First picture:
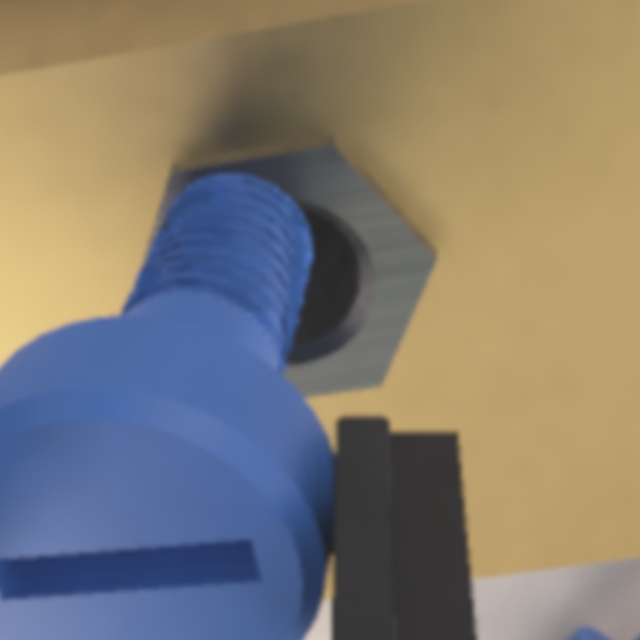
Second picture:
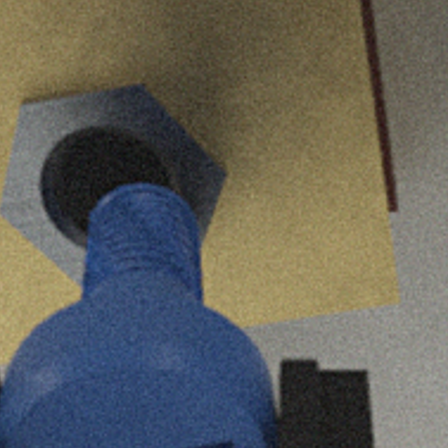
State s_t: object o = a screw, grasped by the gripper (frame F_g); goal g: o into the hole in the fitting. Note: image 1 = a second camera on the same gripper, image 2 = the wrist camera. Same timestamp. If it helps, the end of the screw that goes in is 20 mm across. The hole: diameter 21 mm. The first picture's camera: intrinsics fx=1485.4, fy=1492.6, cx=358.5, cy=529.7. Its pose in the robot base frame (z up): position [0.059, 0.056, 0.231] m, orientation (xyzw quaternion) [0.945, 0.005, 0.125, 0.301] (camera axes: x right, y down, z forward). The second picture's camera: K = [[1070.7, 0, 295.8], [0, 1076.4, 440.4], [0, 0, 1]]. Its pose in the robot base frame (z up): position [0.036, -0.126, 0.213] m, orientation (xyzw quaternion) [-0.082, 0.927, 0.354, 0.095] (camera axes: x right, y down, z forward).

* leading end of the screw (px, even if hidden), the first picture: [238, 241]
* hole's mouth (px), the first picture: [281, 284]
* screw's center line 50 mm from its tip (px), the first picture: [158, 470]
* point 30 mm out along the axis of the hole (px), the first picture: [270, 412]
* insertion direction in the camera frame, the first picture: [0.00, -0.62, 0.78]
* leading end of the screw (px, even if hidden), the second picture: [144, 232]
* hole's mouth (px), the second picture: [111, 194]
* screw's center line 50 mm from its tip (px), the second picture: [140, 400]
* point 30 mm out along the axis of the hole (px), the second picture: [84, 282]
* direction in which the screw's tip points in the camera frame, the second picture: [-0.10, -0.62, 0.77]
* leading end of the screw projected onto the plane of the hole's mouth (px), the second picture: [144, 229]
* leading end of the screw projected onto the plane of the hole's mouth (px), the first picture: [238, 237]

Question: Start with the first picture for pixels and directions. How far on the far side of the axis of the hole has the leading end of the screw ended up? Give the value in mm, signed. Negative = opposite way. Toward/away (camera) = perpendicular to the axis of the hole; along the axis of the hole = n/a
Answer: -6.0

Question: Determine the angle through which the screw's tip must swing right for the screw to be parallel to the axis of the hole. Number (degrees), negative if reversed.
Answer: -6

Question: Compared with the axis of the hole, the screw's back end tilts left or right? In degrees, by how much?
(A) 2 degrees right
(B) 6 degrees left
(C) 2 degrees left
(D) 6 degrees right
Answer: B
